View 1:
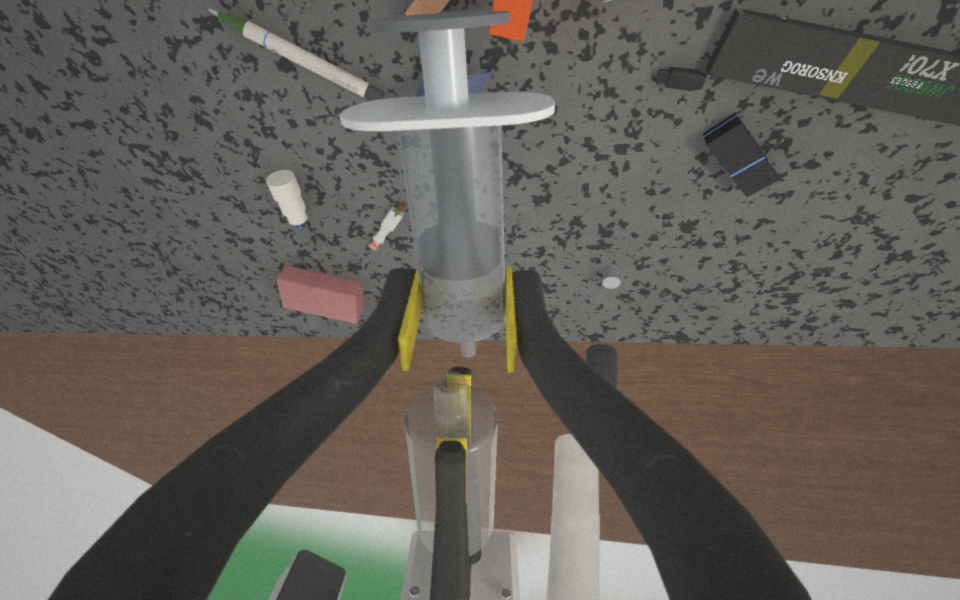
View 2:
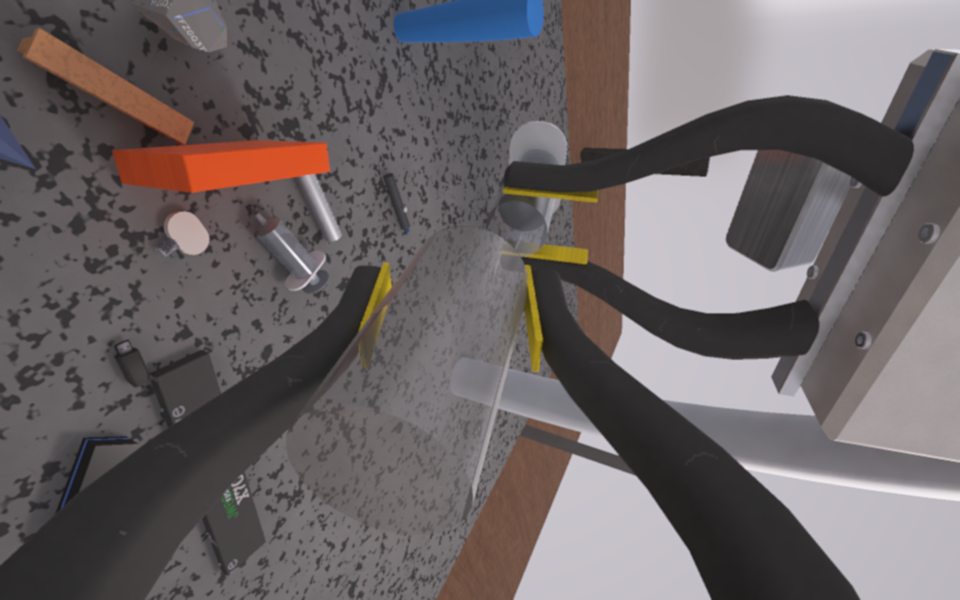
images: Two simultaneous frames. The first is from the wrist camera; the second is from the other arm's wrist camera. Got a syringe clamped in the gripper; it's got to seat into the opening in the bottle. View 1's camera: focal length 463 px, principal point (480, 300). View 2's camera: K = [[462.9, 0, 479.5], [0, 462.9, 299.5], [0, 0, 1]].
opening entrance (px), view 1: (450, 381)
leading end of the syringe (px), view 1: (468, 352)
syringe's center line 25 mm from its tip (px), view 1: (461, 273)
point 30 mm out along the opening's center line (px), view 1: (446, 298)
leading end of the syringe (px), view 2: (509, 248)
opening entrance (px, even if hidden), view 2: (483, 252)
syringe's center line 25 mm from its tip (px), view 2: (522, 212)
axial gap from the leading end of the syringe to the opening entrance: 15.7 mm
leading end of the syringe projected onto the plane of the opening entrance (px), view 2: (500, 273)
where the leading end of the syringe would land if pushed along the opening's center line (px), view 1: (469, 394)

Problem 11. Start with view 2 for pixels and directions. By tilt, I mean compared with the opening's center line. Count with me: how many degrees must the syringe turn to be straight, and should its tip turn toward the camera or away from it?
3.3 degrees, toward the camera.

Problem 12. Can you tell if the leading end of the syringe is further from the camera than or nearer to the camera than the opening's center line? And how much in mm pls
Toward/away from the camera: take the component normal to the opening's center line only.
4.0 mm further

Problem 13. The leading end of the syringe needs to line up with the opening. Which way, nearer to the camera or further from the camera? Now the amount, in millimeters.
4.0 mm nearer

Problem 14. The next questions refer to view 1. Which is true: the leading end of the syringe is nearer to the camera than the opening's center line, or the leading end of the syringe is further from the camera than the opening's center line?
nearer

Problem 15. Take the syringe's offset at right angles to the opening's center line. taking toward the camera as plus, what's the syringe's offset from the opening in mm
+5.5 mm
